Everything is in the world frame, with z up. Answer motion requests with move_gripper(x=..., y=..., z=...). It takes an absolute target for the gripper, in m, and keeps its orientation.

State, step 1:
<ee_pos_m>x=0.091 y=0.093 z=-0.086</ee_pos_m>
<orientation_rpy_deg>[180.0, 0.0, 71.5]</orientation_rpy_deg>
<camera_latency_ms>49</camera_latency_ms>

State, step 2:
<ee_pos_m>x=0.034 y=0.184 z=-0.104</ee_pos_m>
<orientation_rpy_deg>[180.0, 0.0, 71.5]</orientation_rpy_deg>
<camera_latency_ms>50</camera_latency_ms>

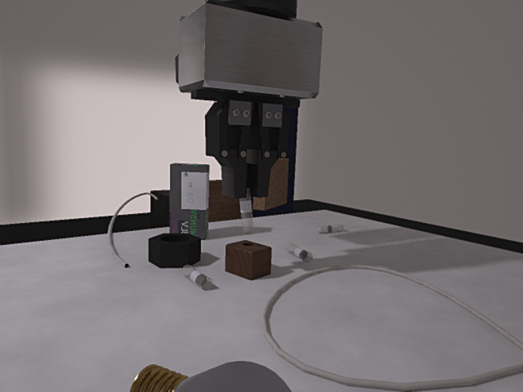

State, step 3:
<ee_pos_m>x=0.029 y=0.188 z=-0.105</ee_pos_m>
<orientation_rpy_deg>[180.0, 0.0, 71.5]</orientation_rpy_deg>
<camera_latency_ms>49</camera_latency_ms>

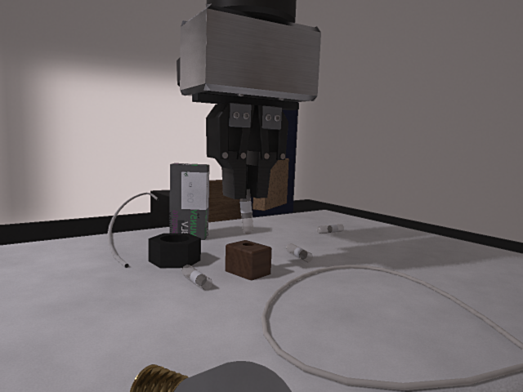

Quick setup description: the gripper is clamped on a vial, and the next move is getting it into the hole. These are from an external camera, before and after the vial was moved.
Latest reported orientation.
[180.0, 0.0, 71.5]
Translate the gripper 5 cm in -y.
move_gripper(x=0.029, y=0.138, z=-0.105)
